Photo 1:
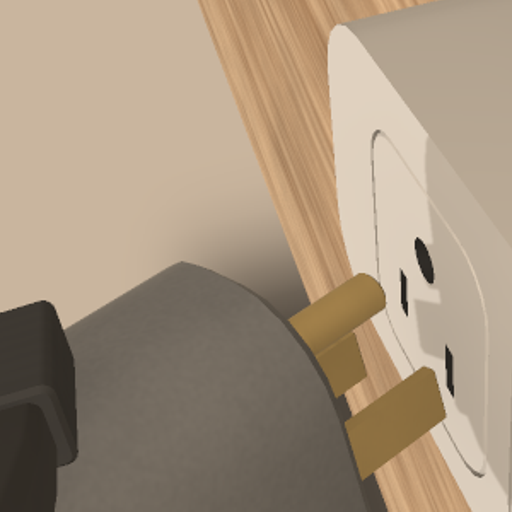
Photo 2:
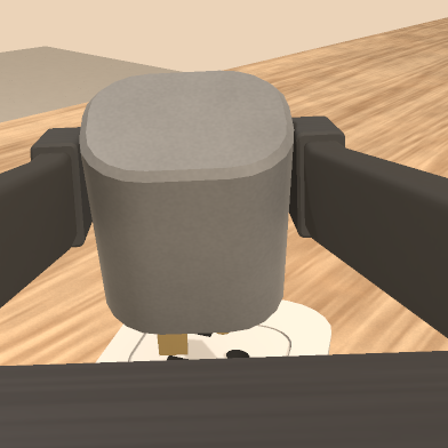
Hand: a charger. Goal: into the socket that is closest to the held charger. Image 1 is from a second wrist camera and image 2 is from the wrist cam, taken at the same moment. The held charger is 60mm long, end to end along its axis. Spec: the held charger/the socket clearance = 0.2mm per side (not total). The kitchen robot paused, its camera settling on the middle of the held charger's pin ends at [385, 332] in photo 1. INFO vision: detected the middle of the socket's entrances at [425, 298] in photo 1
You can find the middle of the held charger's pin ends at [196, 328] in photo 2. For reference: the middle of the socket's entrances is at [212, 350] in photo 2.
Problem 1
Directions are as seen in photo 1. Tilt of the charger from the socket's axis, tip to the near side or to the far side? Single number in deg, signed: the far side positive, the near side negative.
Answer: +17.8
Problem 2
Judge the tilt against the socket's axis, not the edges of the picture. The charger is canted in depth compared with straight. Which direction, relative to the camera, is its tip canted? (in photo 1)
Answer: Away from the camera
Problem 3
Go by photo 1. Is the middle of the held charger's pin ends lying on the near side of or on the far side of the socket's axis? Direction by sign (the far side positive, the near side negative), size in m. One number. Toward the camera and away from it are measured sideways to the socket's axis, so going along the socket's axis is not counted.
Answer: +0.0030
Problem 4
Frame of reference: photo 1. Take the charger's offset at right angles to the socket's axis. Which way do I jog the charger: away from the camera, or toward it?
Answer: toward
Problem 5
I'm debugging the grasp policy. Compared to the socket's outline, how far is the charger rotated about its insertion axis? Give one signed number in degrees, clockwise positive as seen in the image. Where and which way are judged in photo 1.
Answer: -17.2°
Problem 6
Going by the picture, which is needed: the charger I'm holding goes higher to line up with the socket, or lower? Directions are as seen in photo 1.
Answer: higher
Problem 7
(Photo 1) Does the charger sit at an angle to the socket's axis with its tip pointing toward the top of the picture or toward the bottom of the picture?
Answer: up
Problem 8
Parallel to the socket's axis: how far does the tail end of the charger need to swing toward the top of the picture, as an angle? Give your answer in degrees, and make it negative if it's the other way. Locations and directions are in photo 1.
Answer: +17.3
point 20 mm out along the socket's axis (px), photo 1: [254, 339]
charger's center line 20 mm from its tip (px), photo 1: [253, 424]
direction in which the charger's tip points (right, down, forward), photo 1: [0.83, -0.40, 0.38]
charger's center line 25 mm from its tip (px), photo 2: [192, 253]
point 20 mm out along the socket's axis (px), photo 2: [218, 269]
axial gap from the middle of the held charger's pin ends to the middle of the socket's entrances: 0.0047 m
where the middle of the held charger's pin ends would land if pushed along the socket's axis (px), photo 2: [195, 346]
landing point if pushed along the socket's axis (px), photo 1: [425, 323]
